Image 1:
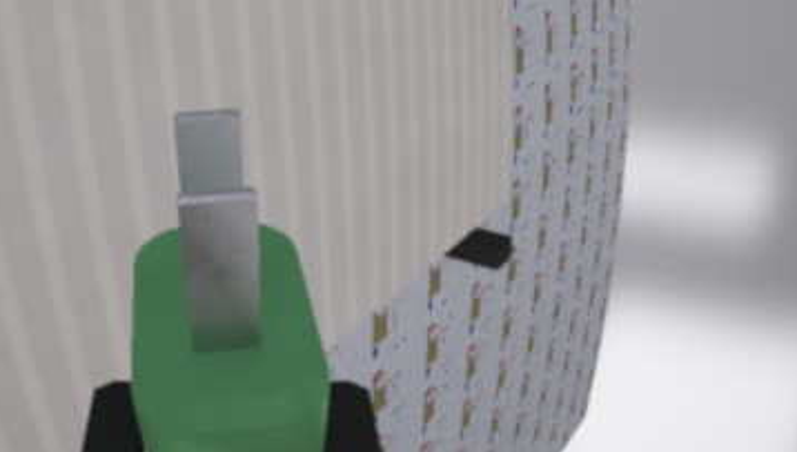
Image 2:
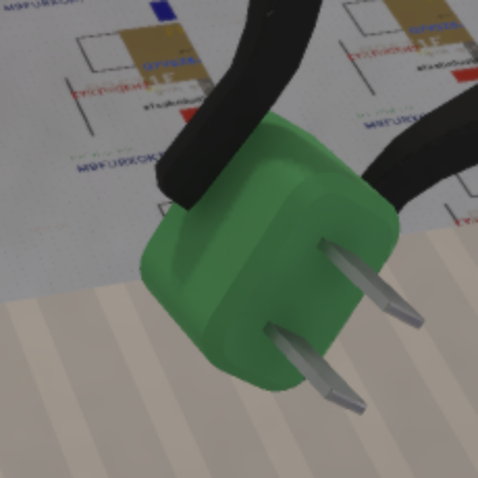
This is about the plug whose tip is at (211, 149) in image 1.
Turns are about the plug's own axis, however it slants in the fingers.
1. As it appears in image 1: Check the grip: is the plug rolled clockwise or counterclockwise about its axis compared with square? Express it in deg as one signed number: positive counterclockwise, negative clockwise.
5
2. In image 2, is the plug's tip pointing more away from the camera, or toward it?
Toward
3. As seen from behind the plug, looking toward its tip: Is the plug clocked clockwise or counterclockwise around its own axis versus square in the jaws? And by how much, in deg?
Clockwise, 5°
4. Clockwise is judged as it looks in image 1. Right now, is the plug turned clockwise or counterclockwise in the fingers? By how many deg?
Counterclockwise, 5°
